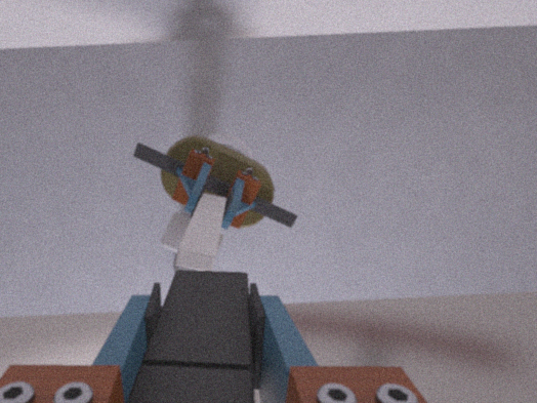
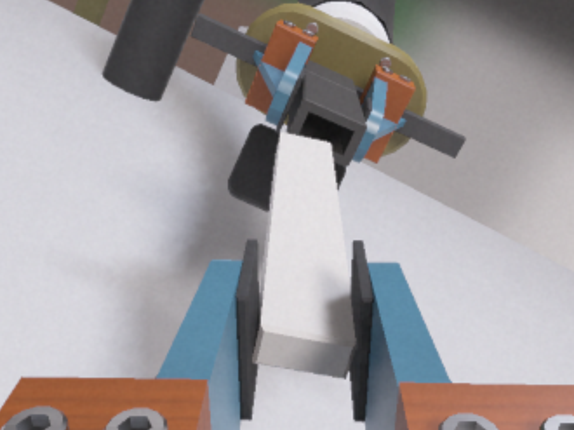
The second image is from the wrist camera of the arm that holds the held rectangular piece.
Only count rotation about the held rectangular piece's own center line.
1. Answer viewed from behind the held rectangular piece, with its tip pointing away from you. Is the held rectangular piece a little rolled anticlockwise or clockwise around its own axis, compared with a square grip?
Clockwise
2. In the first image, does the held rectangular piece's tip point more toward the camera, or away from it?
Toward
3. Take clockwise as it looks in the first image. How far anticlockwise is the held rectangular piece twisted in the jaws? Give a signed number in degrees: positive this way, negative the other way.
+12
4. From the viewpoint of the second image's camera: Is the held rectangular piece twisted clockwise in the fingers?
Yes
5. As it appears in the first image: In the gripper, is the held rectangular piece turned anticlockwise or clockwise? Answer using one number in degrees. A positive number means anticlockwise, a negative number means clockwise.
+12
